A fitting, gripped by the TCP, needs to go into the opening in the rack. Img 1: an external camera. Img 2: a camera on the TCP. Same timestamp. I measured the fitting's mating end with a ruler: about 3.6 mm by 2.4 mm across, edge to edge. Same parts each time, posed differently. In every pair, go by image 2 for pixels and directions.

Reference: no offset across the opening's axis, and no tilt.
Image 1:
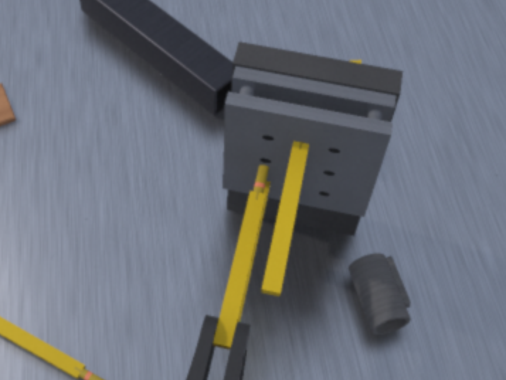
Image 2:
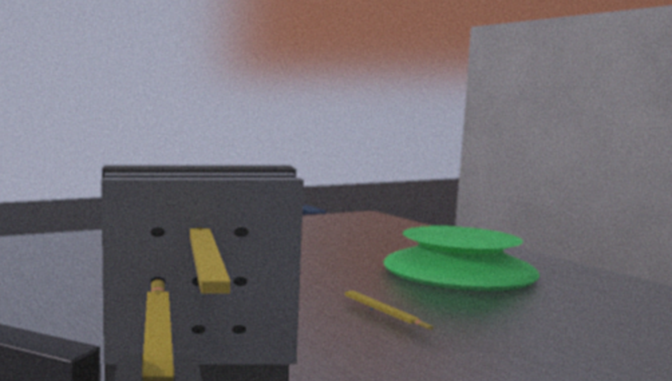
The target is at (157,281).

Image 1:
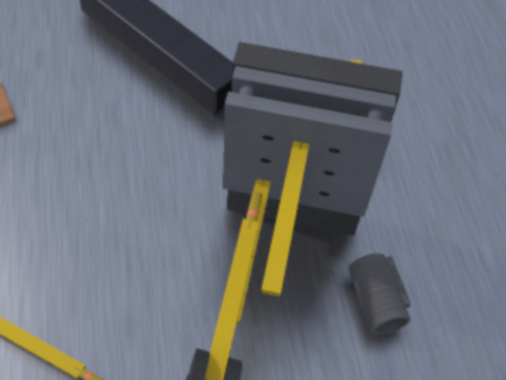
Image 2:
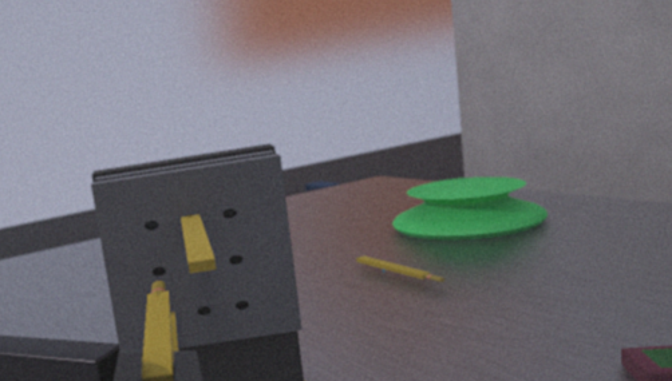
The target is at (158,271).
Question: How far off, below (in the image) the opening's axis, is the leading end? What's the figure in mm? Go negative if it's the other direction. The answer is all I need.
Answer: 0.1
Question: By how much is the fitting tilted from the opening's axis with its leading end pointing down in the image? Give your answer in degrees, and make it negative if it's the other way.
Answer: 0.2
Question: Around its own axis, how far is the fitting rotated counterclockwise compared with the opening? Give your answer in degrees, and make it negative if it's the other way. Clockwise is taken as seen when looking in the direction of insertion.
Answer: 0.0
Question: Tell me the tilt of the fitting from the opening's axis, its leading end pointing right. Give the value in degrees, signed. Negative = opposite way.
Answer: 0.2
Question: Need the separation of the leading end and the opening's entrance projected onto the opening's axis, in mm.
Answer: 14.1 mm

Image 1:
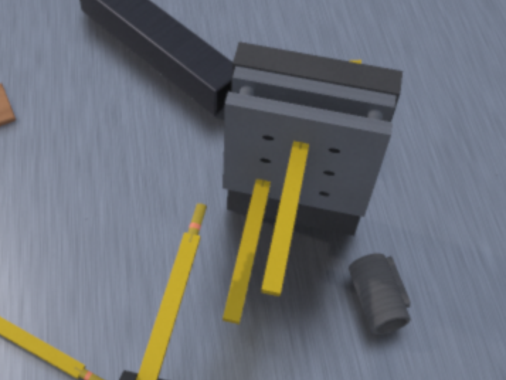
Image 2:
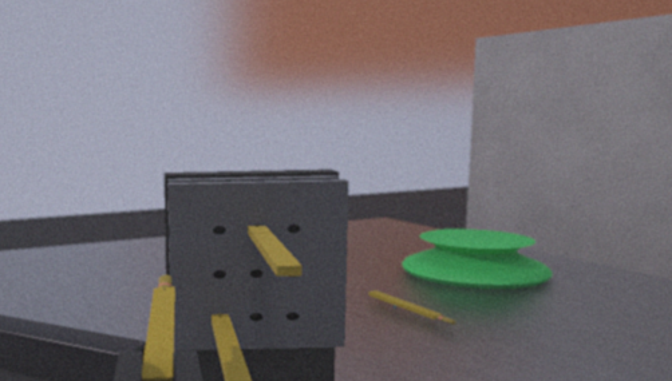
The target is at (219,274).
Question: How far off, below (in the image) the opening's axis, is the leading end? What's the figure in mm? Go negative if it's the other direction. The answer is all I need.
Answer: -5.0
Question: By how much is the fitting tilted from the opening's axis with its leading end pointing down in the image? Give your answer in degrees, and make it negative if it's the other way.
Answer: -2.7
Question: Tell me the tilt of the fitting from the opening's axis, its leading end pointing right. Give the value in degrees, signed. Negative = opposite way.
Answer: 1.9
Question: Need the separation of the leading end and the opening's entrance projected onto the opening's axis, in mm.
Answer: 26.2 mm

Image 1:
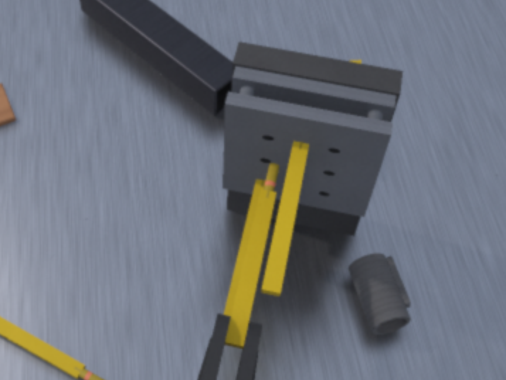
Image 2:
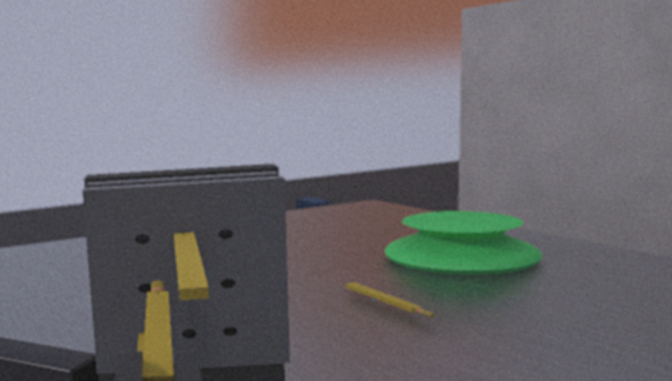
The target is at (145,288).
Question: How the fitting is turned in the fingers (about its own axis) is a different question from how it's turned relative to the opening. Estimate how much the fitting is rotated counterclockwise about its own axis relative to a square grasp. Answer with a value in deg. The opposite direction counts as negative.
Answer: 2.5
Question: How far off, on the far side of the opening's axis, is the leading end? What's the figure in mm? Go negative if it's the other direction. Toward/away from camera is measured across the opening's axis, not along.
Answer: -1.9
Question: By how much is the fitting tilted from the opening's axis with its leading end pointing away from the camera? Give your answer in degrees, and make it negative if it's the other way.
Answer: 0.0
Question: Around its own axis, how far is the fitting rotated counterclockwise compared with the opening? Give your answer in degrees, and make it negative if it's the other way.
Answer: -1.0
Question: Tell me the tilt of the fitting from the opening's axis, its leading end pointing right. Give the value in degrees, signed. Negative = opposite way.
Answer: 0.0
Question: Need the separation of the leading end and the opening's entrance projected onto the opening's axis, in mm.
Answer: 2.1 mm

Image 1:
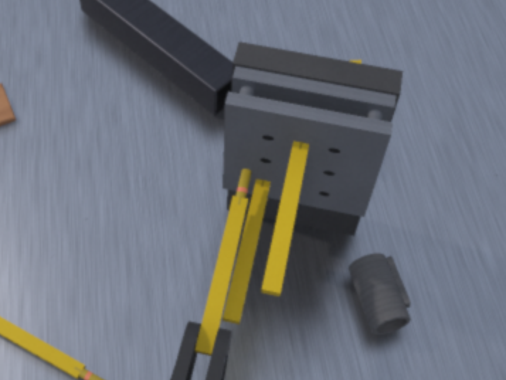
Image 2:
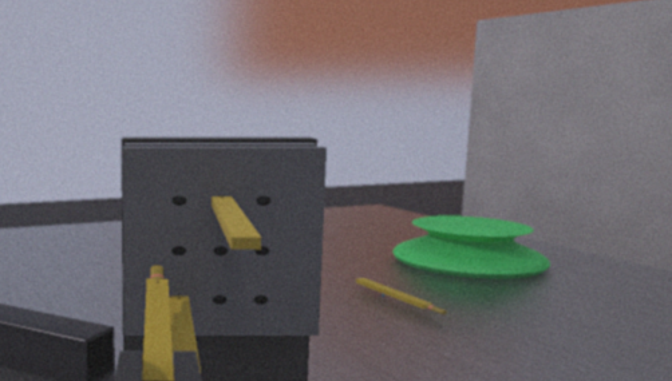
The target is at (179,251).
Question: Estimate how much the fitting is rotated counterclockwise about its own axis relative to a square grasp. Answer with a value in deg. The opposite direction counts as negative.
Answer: -1.8
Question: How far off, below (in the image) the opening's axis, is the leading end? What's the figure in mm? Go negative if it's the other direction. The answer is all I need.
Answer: 4.5
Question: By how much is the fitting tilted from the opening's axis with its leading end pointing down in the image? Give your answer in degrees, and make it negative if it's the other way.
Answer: -4.5
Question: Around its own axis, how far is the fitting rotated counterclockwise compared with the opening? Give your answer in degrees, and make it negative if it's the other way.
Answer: -1.8
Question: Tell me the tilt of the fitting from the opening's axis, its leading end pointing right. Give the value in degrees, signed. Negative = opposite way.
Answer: -0.2
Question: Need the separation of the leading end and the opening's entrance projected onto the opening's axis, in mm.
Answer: 2.7 mm
